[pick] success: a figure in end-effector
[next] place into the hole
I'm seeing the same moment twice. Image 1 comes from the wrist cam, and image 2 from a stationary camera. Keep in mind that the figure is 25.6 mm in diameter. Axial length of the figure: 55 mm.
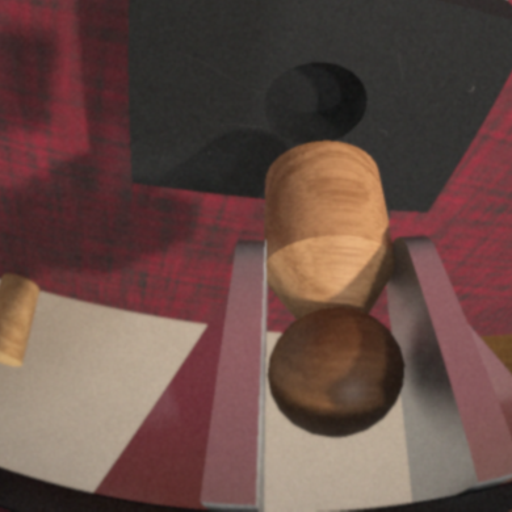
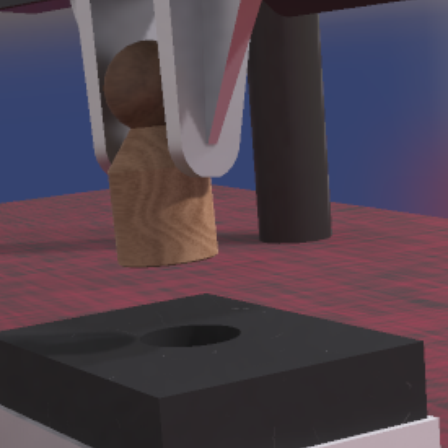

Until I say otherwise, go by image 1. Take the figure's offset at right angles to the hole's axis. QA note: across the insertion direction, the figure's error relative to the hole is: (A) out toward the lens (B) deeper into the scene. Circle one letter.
B

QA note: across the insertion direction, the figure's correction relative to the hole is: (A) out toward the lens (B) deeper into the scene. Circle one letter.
A

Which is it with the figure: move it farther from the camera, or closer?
Move it closer to the camera, 5.1 mm.

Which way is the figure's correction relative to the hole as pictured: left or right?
Right

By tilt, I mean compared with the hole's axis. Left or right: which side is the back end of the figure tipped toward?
Left

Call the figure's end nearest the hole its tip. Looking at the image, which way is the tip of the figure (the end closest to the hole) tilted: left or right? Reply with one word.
right

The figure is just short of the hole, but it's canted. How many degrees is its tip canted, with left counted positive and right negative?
-2.2°
